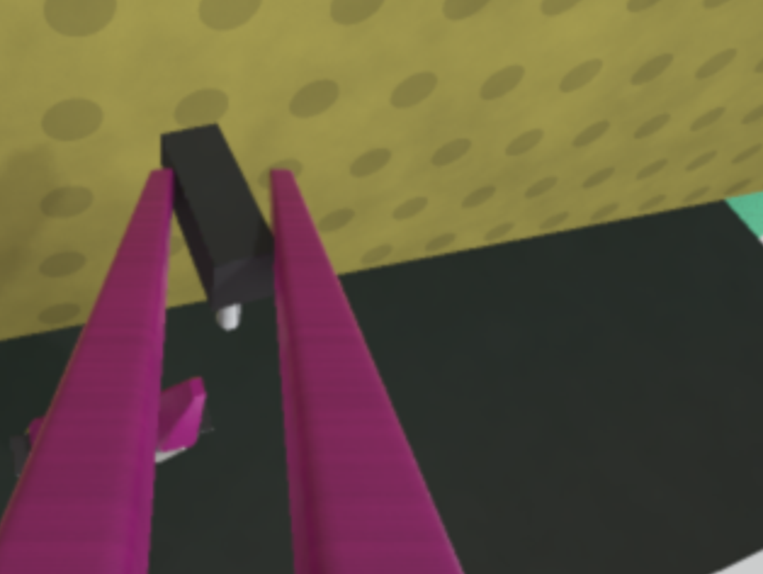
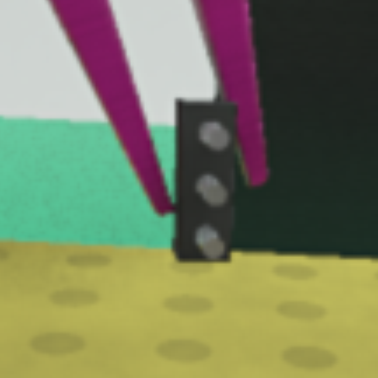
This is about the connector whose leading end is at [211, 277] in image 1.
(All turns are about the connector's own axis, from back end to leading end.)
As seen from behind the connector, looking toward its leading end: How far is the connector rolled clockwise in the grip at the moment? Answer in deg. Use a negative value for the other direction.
-18.7
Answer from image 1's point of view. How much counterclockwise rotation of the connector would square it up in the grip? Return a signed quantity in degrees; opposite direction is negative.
-18.7
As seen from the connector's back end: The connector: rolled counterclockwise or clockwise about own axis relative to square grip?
Counterclockwise
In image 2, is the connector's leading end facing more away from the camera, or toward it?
Toward
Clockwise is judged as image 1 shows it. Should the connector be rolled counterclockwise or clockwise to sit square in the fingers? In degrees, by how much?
18.7° clockwise
